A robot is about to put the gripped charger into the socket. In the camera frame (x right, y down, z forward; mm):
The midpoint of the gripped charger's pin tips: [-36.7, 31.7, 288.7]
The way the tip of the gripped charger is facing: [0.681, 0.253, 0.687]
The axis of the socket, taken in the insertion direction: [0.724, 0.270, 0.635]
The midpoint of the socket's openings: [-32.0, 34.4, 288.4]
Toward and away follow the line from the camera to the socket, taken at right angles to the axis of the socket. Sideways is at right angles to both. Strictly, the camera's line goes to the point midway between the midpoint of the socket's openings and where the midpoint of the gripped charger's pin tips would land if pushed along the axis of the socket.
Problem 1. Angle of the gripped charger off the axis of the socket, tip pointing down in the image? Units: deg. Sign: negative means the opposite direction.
-1
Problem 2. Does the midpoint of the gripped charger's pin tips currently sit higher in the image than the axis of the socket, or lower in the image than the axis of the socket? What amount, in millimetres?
2 mm higher
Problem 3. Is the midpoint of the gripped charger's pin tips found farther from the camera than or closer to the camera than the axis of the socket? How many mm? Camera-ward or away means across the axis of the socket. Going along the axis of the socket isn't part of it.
3 mm farther
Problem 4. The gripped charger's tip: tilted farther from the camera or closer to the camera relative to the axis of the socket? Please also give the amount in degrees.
4° farther
